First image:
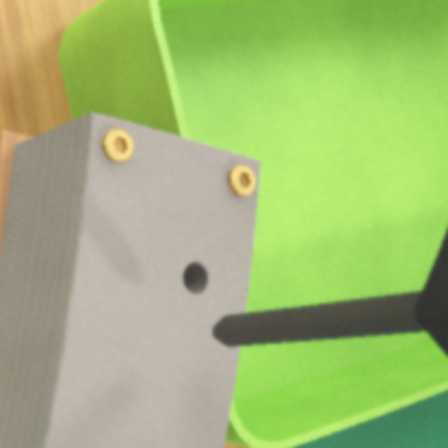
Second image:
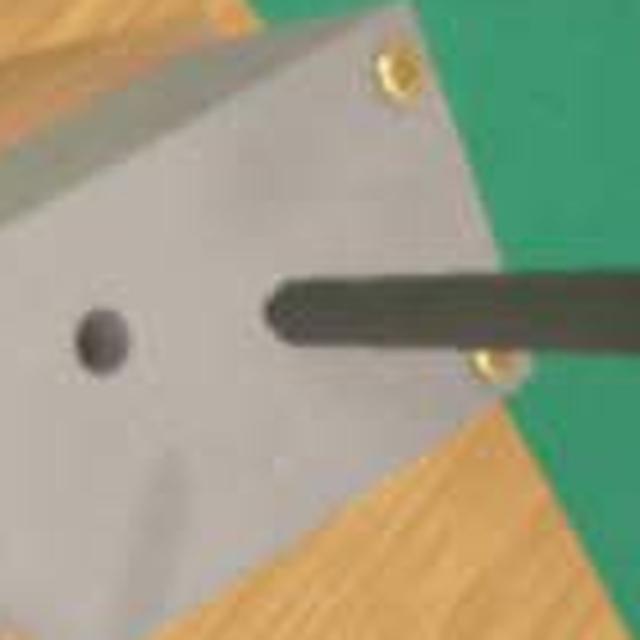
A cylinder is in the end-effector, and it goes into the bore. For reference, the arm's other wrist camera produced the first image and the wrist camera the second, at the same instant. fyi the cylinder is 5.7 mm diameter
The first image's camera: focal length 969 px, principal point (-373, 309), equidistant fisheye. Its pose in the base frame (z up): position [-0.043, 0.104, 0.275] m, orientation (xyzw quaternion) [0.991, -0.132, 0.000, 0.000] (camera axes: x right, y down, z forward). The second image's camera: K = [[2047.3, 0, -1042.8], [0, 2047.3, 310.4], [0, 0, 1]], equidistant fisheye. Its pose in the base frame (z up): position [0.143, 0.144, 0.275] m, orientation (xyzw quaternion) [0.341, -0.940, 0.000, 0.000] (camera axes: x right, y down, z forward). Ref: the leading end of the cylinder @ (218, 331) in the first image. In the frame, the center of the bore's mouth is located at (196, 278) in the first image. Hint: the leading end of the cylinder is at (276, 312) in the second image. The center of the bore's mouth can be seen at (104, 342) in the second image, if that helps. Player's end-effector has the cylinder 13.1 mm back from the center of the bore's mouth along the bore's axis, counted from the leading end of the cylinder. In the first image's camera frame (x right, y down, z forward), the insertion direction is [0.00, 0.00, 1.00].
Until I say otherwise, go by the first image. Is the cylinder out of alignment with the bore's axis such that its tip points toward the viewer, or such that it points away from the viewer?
toward
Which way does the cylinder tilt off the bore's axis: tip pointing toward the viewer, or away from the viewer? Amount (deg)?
toward, 3 degrees
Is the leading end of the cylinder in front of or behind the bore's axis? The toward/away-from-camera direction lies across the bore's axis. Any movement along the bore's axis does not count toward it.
in front
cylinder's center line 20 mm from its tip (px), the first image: (289, 324)
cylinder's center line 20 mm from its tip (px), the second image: (402, 311)
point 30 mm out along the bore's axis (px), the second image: (299, 347)
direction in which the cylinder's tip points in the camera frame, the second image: [0.09, 0.00, 1.00]
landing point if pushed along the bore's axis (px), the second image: (194, 312)
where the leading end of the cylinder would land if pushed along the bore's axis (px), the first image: (180, 330)
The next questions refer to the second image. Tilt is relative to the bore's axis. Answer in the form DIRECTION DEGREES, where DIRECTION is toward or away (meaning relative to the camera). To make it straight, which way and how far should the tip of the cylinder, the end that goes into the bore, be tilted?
toward 5
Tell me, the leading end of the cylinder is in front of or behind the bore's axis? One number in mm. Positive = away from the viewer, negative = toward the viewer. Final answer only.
+10.2
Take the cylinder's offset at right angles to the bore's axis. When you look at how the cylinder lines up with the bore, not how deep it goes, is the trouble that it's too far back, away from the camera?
Yes
